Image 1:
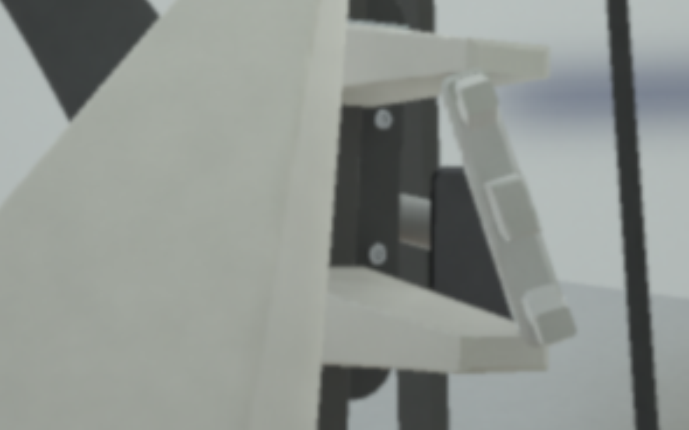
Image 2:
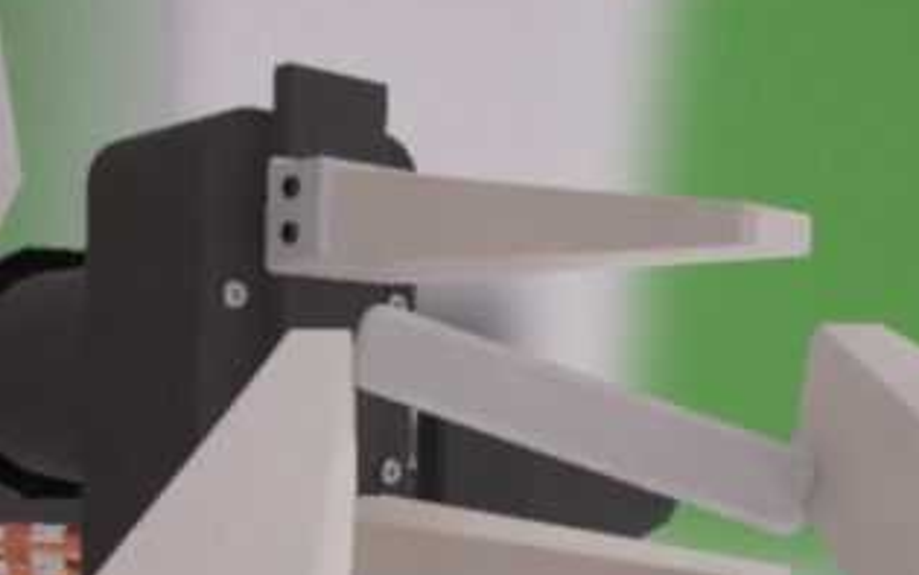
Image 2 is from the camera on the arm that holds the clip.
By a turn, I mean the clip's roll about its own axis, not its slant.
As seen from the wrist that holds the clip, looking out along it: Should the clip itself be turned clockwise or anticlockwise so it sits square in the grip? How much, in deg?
anticlockwise, 20 degrees
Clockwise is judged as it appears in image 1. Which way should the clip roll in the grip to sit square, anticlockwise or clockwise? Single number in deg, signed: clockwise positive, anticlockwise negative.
+20
